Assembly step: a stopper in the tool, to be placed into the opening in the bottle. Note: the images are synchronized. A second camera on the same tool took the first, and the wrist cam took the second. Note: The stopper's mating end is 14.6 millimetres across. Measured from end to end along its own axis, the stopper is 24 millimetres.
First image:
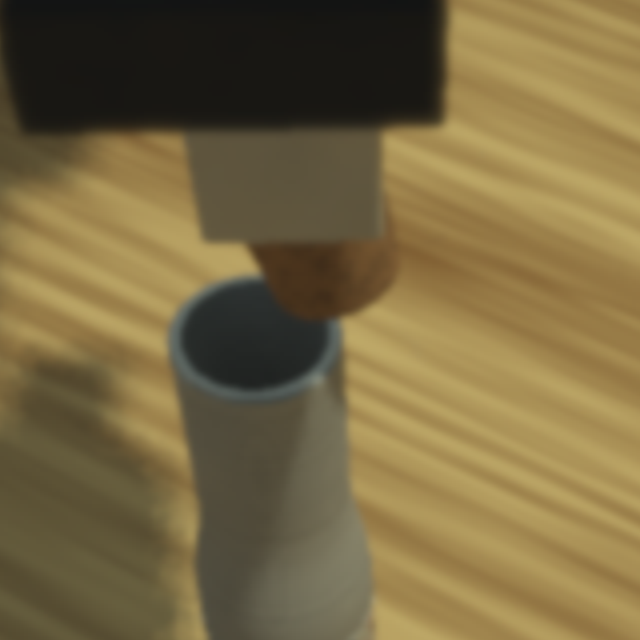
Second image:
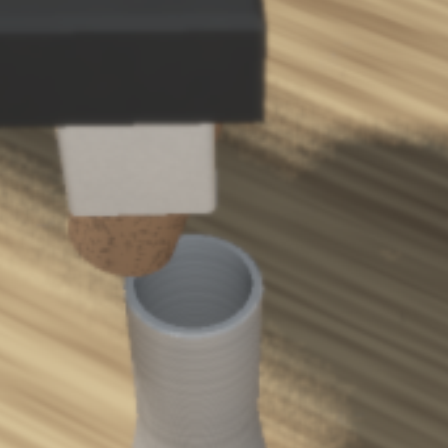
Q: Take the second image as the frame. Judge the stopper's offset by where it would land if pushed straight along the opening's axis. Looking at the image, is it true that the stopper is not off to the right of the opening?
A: Yes
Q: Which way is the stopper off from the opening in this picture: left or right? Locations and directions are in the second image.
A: left
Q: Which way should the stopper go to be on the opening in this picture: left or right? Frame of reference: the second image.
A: right
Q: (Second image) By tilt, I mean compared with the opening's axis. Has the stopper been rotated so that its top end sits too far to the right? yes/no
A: yes
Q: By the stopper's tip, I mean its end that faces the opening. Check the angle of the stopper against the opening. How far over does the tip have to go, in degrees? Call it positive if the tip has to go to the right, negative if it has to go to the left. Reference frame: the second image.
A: +14°
